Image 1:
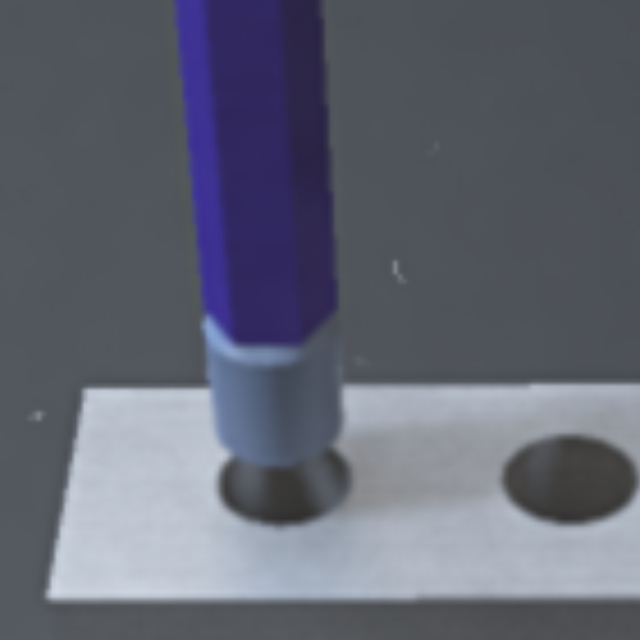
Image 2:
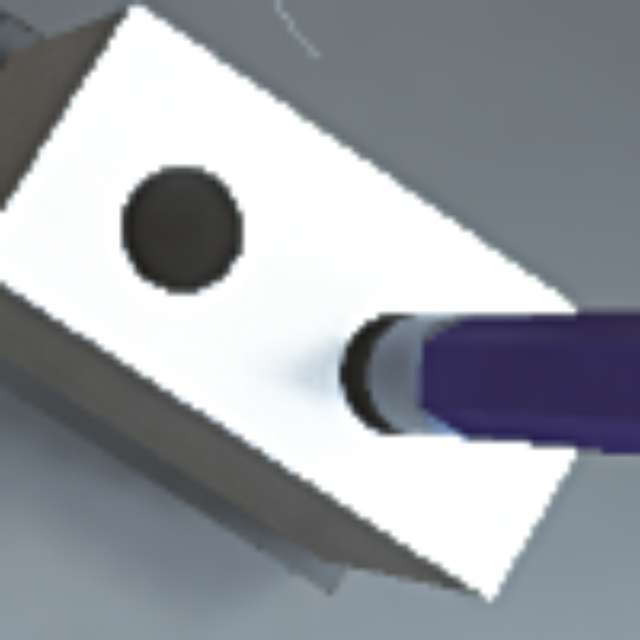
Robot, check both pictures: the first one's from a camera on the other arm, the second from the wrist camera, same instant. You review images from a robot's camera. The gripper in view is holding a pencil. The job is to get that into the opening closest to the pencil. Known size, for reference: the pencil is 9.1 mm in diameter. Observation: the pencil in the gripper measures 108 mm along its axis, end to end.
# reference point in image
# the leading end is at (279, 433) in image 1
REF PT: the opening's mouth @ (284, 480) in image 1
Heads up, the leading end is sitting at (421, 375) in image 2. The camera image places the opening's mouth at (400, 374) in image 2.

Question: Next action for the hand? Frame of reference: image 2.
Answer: It's lined up and straight, so slide it straight in.

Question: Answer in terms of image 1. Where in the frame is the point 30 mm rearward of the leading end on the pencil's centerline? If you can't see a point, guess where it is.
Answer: (253, 65)

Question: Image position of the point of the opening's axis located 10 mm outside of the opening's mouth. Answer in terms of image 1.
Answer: (275, 370)

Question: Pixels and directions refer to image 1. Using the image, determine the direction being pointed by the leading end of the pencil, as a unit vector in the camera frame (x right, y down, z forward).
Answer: [0.04, 0.77, 0.64]

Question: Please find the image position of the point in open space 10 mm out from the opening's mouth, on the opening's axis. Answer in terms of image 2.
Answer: (446, 376)

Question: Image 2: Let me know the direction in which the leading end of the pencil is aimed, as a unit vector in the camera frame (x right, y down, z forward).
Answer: [-0.35, -0.01, 0.94]

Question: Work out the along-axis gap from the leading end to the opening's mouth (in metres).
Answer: 0.0044 m

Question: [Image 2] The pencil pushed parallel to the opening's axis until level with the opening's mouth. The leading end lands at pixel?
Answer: (401, 374)

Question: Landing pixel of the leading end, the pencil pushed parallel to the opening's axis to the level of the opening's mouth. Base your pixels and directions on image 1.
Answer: (283, 481)

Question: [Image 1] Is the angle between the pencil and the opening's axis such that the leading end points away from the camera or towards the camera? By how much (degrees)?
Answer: 0 degrees
